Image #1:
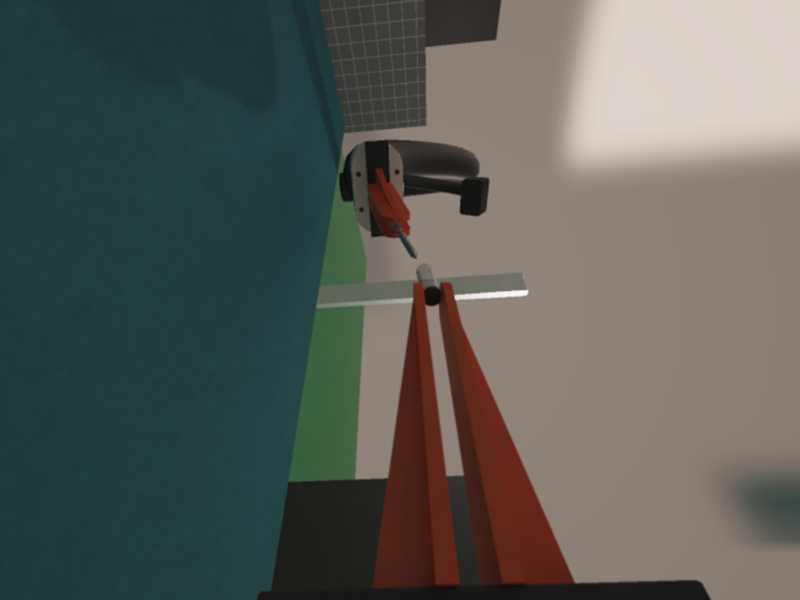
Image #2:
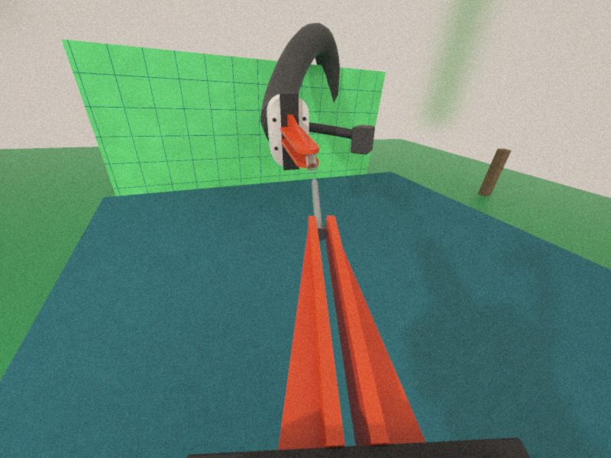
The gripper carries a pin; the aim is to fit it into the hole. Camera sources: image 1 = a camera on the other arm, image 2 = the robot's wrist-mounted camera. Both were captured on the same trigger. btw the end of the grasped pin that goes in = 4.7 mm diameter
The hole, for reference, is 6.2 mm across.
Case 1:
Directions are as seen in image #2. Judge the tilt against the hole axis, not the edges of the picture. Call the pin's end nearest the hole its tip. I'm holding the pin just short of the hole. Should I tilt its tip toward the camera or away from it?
Away from the camera.
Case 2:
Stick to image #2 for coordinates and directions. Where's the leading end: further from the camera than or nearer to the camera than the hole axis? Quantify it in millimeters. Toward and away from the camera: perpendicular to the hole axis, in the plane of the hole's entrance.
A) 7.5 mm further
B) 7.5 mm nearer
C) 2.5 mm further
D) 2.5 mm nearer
C
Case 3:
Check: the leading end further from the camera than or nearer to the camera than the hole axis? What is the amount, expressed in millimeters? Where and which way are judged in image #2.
Further, 2.5 mm
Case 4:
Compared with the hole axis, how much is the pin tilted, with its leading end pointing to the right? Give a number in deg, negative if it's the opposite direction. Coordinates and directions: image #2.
3
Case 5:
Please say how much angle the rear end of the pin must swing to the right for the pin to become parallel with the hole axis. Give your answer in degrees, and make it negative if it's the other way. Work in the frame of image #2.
3
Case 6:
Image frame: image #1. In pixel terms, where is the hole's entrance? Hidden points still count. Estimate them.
[424, 271]
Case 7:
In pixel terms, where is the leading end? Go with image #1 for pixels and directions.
[416, 258]
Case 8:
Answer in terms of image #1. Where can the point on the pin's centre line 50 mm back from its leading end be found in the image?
[399, 231]
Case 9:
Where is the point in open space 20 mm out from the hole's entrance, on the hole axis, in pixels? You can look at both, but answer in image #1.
[419, 256]
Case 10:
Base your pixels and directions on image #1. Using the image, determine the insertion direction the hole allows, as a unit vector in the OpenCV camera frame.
[0.06, 0.53, -0.85]
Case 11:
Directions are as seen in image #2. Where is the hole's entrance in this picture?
[312, 167]
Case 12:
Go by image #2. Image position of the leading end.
[314, 177]
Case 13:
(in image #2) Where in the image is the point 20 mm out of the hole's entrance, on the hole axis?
[314, 177]
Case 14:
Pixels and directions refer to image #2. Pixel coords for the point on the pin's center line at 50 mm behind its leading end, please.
[317, 218]
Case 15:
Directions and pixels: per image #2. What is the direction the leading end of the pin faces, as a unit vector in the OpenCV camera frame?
[-0.02, -0.68, 0.73]
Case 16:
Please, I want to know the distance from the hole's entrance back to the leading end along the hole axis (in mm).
15.7 mm
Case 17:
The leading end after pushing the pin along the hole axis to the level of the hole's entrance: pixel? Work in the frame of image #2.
[312, 170]
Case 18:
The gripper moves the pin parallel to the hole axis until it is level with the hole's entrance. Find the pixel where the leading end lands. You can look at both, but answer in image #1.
[419, 270]
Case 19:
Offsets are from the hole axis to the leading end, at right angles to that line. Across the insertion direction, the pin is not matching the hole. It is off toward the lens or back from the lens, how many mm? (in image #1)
Toward the lens, 1.0 mm.
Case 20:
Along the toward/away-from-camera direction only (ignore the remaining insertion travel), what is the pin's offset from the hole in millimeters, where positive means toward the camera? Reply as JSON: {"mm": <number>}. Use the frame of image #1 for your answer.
{"mm": 1.0}
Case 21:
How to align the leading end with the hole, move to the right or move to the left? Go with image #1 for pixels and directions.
Right
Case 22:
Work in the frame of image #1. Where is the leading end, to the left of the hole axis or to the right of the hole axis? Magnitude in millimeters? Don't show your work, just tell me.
Left, 2.2 mm
